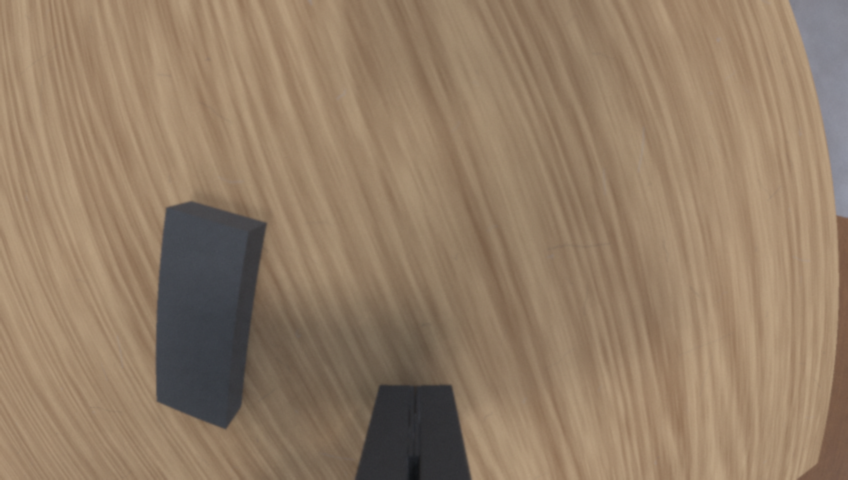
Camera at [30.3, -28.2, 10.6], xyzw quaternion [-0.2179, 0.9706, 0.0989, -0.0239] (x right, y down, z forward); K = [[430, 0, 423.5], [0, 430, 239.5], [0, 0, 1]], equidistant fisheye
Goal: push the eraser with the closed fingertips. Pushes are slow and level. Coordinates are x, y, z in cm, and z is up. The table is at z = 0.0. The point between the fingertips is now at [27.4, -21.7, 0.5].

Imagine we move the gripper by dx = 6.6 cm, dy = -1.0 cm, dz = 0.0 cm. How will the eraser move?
It slides, and turns counterclockwise by about 15° (seen from above).
